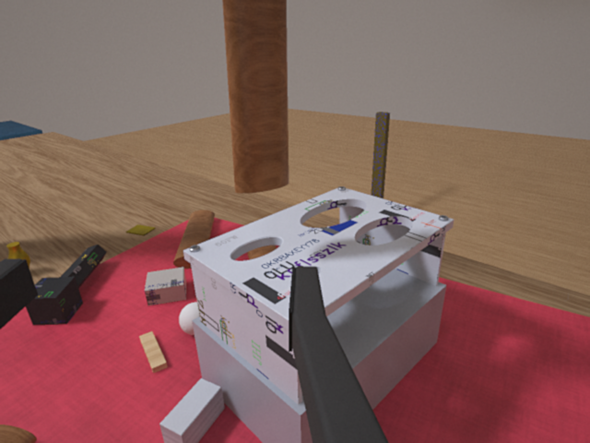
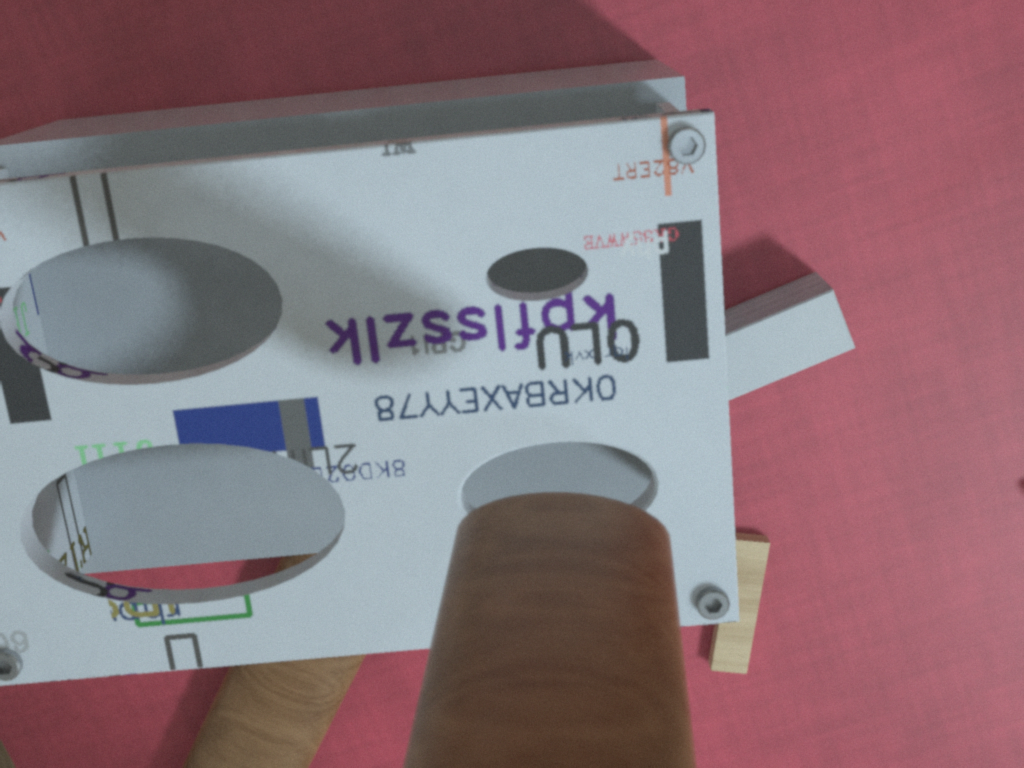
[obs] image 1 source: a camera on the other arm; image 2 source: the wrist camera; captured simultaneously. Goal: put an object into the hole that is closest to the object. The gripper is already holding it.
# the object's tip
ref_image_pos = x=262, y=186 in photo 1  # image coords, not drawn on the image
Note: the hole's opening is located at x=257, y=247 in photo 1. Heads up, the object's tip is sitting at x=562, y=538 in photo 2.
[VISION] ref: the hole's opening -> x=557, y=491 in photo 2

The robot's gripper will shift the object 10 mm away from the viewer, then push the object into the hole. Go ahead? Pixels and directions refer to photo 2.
No. Tilt the object's tail end 3.6° to the right and 2.2° toward the viewer, pivoting on its tip. Turn it 6.4° anticlockwise, as seen from its tail end. Then make that move, and guide it straight in.
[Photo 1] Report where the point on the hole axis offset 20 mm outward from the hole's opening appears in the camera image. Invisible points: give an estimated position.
x=255, y=219
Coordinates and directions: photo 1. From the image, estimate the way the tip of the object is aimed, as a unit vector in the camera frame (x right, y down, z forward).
[0.01, 0.93, 0.36]
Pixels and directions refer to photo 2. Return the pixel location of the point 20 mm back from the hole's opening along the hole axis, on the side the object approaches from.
x=561, y=533
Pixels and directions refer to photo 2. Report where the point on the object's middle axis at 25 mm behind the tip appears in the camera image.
x=558, y=616
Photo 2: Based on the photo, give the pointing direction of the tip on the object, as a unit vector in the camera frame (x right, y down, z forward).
[0.06, -0.35, 0.94]
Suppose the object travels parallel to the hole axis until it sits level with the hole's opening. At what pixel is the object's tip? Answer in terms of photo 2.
x=555, y=445
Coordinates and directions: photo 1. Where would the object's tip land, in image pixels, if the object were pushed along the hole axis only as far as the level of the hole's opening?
x=267, y=253
